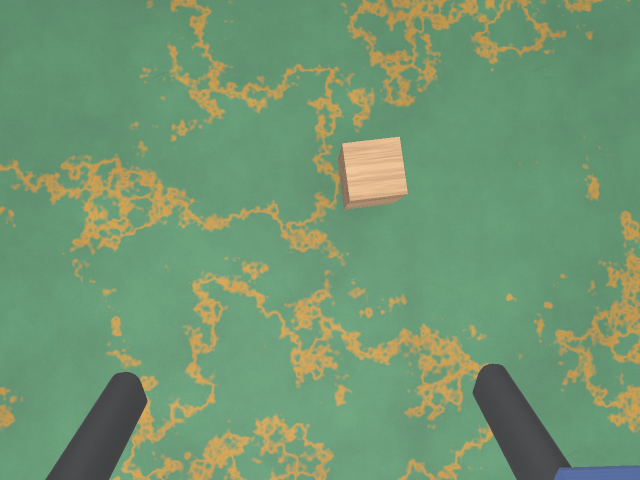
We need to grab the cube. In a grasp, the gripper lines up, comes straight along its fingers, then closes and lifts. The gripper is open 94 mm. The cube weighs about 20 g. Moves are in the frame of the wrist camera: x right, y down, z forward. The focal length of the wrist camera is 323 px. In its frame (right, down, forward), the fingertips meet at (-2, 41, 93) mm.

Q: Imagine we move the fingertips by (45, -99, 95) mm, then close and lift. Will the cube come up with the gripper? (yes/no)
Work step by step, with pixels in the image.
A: Open fingertips: (313, 139) and (473, 139)
Their height above the table: 24 mm
Way in: clear.
The fingers overlap it by 14 mm from their tips.
Width at the pads: 32 mm
Once gripped, the pads press on it about 5° from head-on.
Weight: about 20 g
Center of mass: (369, 175)
The pads can hold that.
Answer: yes

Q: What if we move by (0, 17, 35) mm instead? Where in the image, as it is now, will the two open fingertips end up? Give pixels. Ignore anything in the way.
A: (193, 389) and (432, 384)

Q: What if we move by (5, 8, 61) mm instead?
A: (226, 345) and (424, 341)

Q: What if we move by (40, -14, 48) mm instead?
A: (298, 304) and (513, 301)

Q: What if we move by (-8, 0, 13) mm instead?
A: (142, 369) and (429, 362)

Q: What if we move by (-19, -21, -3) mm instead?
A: (70, 314) and (409, 308)
